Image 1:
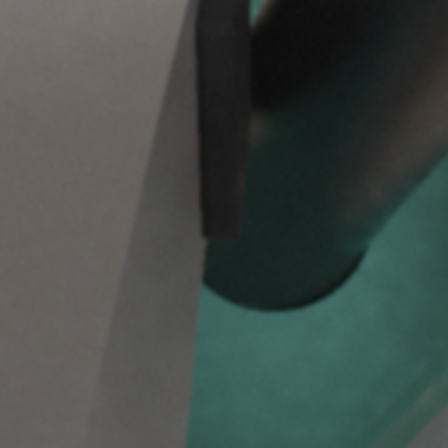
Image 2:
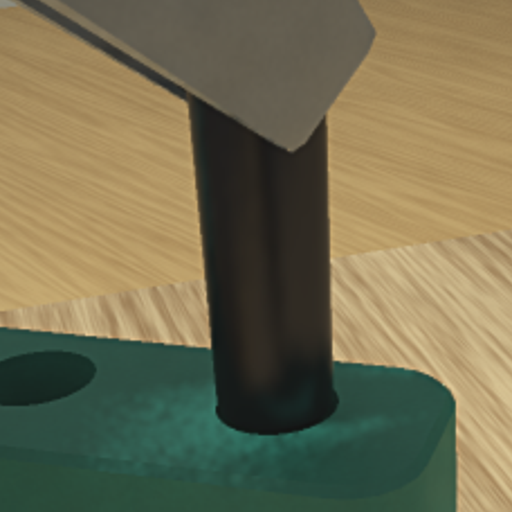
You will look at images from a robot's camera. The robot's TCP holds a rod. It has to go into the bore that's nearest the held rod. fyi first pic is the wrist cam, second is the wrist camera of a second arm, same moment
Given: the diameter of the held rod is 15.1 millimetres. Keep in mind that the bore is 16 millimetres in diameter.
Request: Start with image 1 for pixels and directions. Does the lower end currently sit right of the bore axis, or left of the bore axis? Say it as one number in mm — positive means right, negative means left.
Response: 0
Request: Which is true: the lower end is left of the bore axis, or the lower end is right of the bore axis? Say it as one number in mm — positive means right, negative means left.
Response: 0
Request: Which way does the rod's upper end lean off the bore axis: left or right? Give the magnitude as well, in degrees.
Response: Right, 6 degrees
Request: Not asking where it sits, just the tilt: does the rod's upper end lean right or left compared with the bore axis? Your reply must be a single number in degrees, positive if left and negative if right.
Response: -6
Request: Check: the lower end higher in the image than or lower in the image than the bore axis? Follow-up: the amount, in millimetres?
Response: 0 mm
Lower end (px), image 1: (270, 210)
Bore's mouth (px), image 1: (273, 213)
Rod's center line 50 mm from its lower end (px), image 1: (401, 8)
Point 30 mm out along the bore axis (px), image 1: (293, 106)
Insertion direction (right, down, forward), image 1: [-0.06, 0.29, 0.96]
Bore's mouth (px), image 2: (277, 403)
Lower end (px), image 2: (275, 396)
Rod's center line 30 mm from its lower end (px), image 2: (262, 181)
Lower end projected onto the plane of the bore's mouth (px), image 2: (276, 403)
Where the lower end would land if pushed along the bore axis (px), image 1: (270, 213)
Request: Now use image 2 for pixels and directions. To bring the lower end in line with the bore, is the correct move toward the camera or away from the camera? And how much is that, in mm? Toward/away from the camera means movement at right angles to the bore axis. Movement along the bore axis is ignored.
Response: 0 mm
